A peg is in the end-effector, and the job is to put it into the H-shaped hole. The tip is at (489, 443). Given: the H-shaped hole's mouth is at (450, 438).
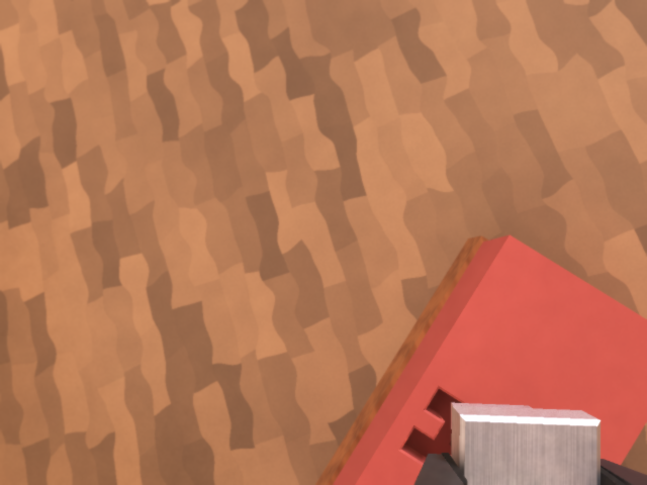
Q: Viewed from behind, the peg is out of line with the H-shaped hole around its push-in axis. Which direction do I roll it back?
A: Clockwise
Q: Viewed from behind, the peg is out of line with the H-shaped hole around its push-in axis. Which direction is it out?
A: Counterclockwise
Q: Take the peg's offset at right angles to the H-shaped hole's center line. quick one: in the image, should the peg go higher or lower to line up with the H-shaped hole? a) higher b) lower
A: b
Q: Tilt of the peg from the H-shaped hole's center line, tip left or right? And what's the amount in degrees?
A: right, 1°
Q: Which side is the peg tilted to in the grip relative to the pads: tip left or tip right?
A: right
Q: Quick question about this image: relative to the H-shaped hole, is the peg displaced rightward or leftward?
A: It's displaced rightward.
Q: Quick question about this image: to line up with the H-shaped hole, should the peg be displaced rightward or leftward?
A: It should be displaced leftward.
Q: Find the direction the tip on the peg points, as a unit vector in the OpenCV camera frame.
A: [0.05, 0.07, 1.00]
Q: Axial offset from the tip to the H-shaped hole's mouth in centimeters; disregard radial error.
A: 2.03 cm
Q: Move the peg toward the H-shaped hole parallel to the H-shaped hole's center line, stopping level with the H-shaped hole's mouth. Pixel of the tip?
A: (474, 427)
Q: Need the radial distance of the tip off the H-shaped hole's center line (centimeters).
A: 0.81 cm
